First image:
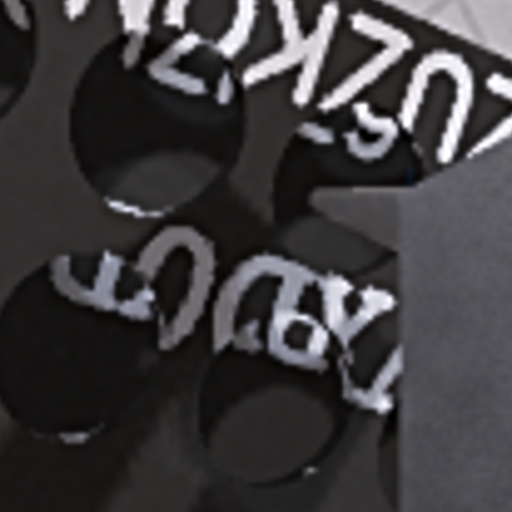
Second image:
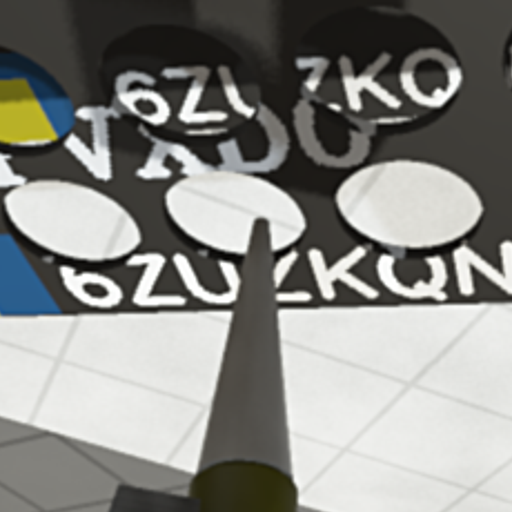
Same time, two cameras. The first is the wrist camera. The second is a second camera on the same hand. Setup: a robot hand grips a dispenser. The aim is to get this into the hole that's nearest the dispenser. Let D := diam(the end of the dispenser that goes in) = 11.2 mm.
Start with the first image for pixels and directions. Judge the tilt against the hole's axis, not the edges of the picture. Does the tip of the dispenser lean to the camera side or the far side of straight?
It leans to the far side, by 5.2°.

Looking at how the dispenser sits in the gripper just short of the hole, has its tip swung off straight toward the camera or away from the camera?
Its tip has swung 5.2° away from the camera.

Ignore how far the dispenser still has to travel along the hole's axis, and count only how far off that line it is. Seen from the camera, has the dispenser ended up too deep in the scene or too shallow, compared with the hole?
Too shallow

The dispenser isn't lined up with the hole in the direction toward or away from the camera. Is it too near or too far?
Too near

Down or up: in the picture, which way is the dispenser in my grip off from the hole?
down

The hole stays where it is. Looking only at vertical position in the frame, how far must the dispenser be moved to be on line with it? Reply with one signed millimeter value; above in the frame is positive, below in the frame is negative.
+1.7 mm
